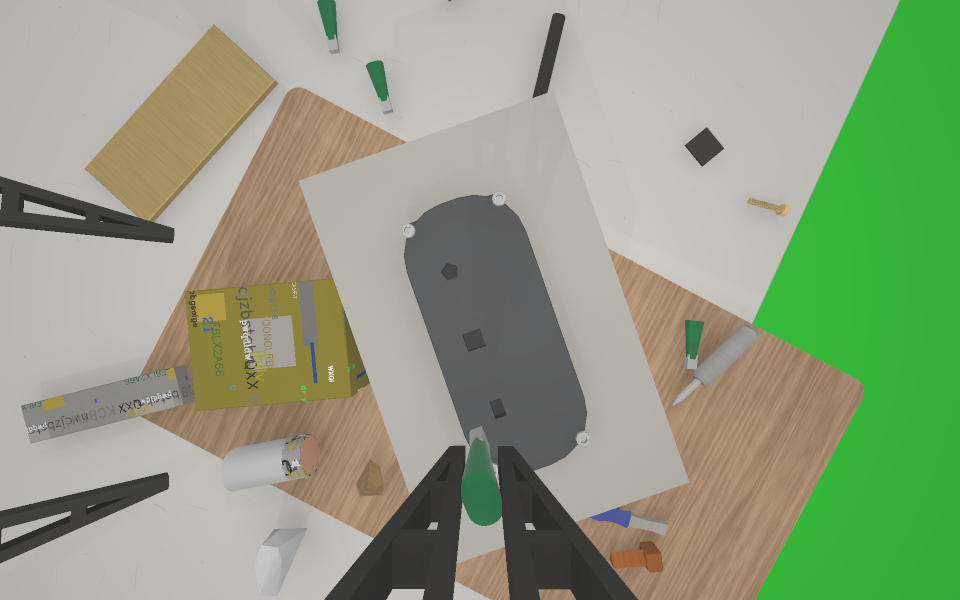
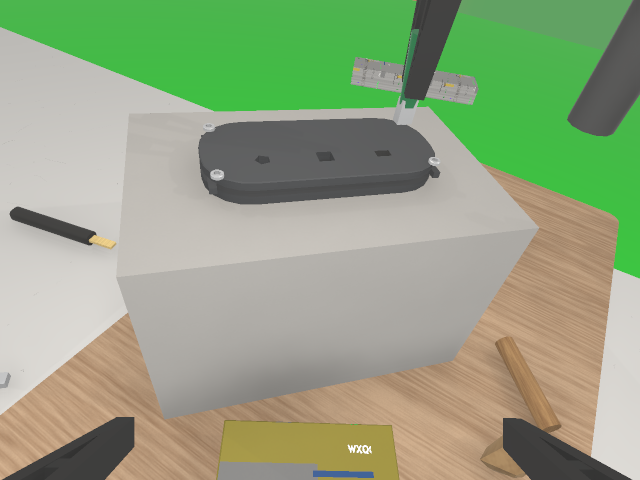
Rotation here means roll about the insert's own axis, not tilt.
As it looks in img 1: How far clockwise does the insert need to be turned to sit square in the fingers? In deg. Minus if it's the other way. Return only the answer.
22
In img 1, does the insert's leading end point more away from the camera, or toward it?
Away
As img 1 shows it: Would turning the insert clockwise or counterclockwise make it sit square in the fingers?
Clockwise
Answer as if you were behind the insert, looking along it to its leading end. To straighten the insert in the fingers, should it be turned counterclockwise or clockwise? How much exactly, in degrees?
Clockwise, 22°
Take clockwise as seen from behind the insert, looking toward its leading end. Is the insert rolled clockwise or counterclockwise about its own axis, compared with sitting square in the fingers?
Counterclockwise
